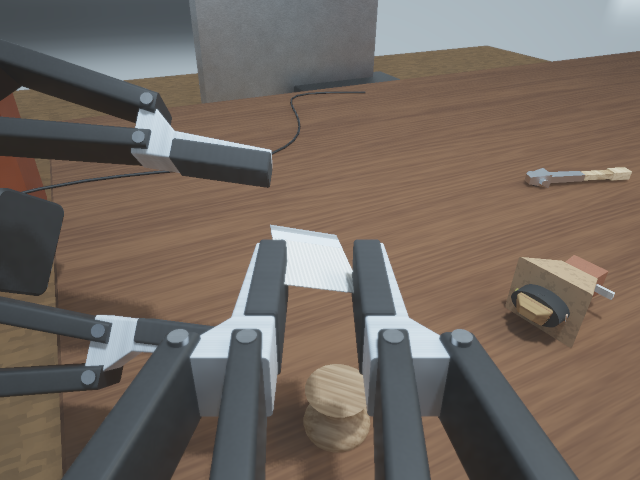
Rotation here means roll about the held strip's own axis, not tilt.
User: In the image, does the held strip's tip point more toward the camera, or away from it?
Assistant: Away
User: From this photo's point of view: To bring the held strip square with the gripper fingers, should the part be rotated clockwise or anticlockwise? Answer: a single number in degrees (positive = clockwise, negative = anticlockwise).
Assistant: -15
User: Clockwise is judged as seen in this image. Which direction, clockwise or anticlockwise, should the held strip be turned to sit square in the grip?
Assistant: Anticlockwise
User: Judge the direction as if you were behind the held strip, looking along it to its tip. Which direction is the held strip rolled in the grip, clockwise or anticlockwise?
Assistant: Clockwise
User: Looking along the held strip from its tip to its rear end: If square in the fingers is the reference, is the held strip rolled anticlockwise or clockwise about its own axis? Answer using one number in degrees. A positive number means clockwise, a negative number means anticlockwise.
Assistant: -15
